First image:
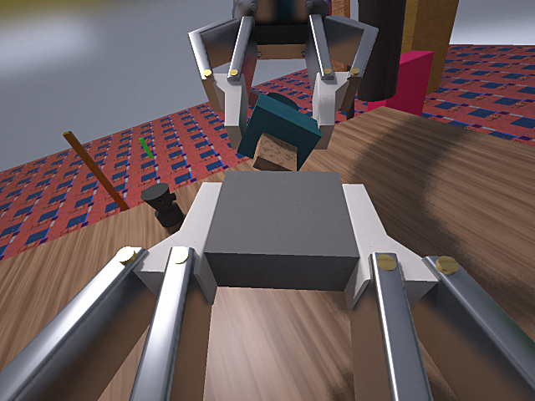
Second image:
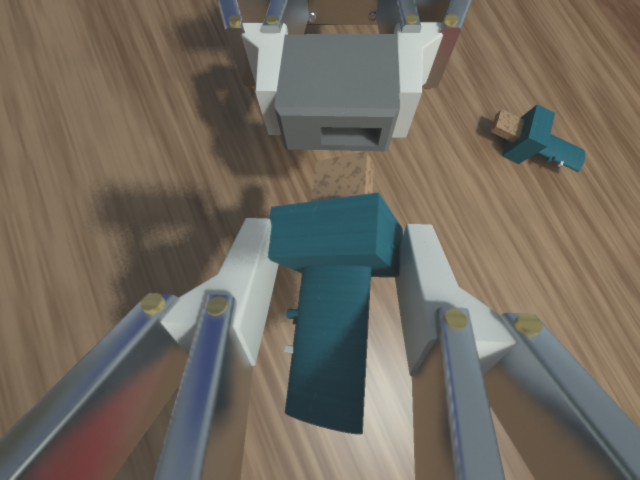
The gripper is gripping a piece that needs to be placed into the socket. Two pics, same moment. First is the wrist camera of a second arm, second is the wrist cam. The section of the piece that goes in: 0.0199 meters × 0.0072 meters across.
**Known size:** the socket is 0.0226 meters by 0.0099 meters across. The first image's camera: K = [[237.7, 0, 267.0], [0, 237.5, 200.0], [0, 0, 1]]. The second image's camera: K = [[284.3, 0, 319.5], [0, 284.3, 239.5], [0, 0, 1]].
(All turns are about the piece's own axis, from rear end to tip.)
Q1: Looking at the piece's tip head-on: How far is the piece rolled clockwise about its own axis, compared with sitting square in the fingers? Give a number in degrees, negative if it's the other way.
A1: +25.5
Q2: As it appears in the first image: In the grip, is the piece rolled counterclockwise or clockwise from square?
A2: Clockwise
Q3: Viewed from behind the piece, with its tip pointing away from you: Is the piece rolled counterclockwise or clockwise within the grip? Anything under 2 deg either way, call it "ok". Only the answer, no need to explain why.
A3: Counterclockwise
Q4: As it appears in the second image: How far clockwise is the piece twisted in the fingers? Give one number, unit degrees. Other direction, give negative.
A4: -25.5
